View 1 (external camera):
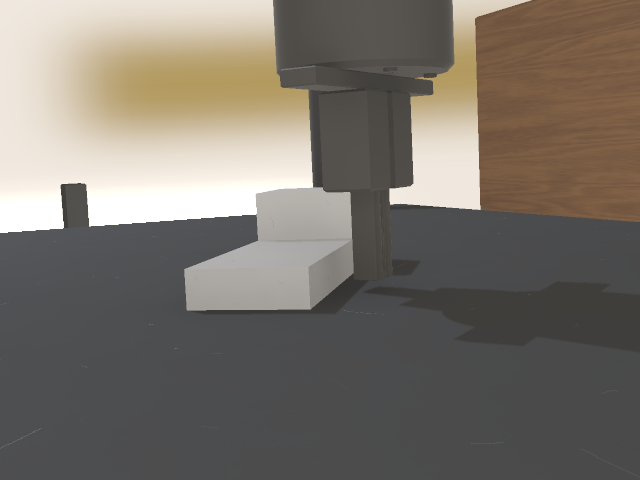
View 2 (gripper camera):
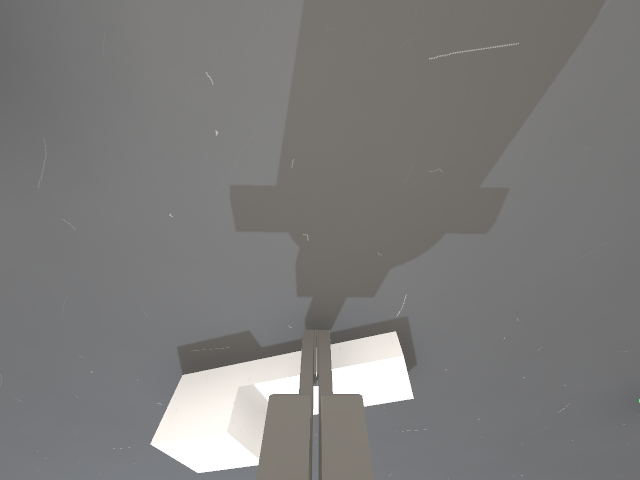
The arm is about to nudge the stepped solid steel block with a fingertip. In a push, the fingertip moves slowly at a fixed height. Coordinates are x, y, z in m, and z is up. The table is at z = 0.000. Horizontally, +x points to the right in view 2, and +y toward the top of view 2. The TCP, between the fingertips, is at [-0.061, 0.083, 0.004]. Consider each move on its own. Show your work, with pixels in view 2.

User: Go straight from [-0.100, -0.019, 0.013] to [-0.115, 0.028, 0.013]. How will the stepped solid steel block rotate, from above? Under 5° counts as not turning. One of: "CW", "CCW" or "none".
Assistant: Center of mass: [270, 400]
Path: [263, 438] to [229, 405]
Looking along the push, its line passes 0.026 m left of the center of mass.
Pushing on the left turns it clockwise.
Answer: CW

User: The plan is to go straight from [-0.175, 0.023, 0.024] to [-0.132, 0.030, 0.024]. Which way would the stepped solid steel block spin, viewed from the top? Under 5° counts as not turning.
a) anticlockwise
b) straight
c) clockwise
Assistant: Center of mass: [270, 400]
Path: [120, 432] to [191, 426]
Looking along the push, its line passes 0.003 m left of the center of mass.
That leaves almost no lever to turn it.
Answer: b
